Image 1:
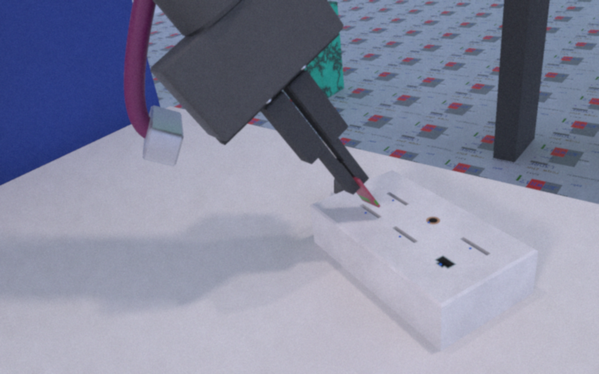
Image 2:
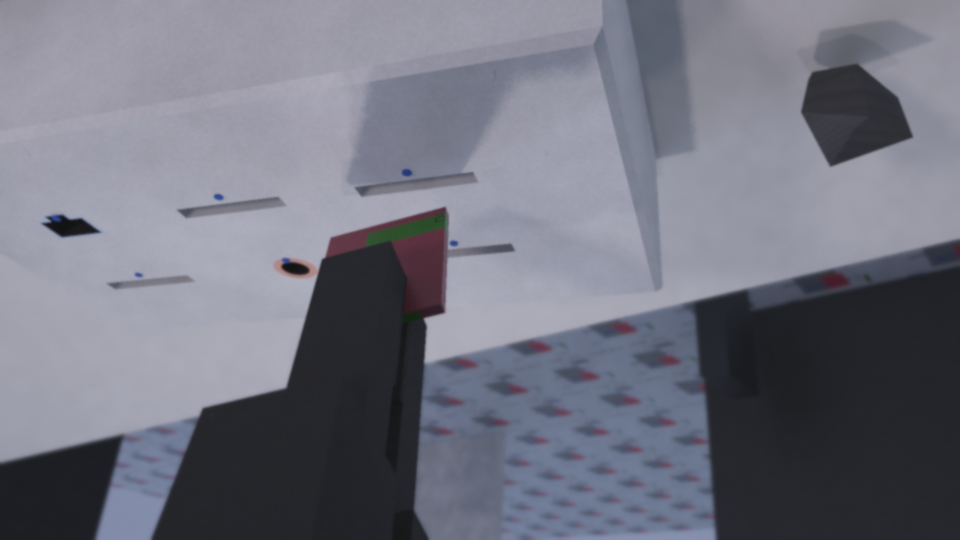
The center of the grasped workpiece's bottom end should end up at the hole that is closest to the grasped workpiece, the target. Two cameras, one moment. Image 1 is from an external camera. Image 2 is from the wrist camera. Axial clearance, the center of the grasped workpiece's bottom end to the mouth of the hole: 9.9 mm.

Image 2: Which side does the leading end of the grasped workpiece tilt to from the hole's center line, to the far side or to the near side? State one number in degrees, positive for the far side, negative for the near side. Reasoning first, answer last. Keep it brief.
If it were straight, the grasped workpiece would be seen about 60° from end-on
It's seen about 31° from end-on
Its rear end leans 60 - 31 = 29° to the near side, so its leading end points to the far side
Final answer: +29

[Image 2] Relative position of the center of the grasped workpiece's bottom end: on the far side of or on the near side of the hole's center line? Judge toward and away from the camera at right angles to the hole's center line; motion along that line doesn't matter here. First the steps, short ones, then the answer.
Image 2: leading end at (389, 226), hole at (415, 184)
Image 1: leading end at (371, 203), hole at (370, 210)
Let g be the gap along the axis, d the offset away from image 2's camera, and s the offset to the right in image 2
s ≈ -4.1 mm
In image 2 it looks 8.6 mm out along the axis: 0.84 g + 0.55 d + 0.01 s = 8.6
In image 1 it looks 1.4 mm across the axis (right is positive): 0.99 d - 0.17 s = 1.4
Solving: g = 9.8 mm, d = 0.7 mm
Final answer: Far side
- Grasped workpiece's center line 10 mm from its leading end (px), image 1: (365, 195)
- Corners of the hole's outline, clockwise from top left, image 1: (359, 205), (362, 203), (381, 216), (378, 218)
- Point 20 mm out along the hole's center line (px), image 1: (369, 190)
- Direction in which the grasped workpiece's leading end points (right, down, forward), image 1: [0.58, 0.68, 0.45]
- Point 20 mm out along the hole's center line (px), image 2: (405, 272)
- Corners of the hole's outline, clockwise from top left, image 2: (353, 187), (473, 171), (478, 182), (361, 196)
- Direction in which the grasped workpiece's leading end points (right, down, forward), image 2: [-0.01, -0.56, 0.83]
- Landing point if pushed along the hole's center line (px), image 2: (394, 183)
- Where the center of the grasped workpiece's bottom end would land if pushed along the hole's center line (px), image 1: (372, 213)

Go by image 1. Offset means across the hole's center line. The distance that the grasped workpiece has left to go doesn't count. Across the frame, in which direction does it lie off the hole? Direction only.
right

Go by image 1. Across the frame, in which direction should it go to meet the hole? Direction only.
left
